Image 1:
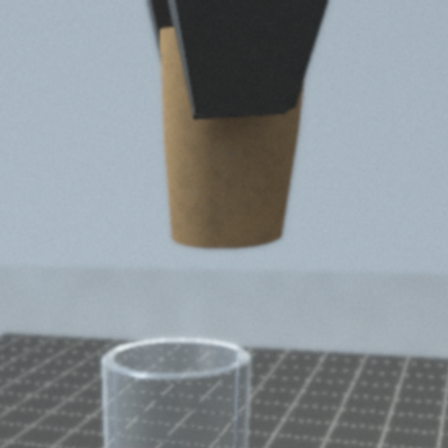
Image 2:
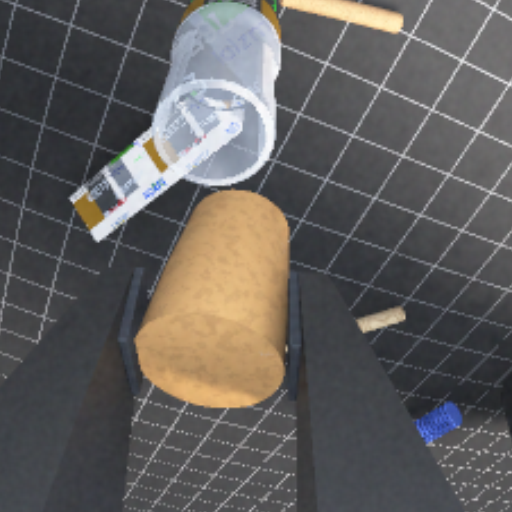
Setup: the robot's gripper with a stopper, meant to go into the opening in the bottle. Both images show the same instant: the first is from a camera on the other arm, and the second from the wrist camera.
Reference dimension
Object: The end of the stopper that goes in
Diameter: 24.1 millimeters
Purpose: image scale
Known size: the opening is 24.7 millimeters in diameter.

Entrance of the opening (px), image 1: (175, 356)
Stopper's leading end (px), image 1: (226, 235)
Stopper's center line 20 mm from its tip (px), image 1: (230, 124)
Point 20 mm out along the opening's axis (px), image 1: (176, 252)
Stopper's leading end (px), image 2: (239, 230)
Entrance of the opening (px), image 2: (212, 135)
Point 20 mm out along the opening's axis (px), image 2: (204, 185)
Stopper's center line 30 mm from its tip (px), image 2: (214, 337)
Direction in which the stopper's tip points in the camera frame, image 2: [0.11, -0.51, 0.85]
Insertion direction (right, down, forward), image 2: [0.00, -0.52, 0.85]
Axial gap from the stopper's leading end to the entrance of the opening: 22 mm
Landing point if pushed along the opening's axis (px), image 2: (243, 173)
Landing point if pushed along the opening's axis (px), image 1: (223, 345)
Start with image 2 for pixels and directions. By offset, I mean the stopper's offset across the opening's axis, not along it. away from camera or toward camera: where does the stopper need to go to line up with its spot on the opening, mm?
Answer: toward camera, 9 mm
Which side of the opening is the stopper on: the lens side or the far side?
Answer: the far side
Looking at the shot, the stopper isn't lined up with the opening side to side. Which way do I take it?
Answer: Left
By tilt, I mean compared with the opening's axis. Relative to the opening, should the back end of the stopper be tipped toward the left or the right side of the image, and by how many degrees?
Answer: Toward the right side, 6 degrees
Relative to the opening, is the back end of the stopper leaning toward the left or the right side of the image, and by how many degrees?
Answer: Toward the left side, 6 degrees
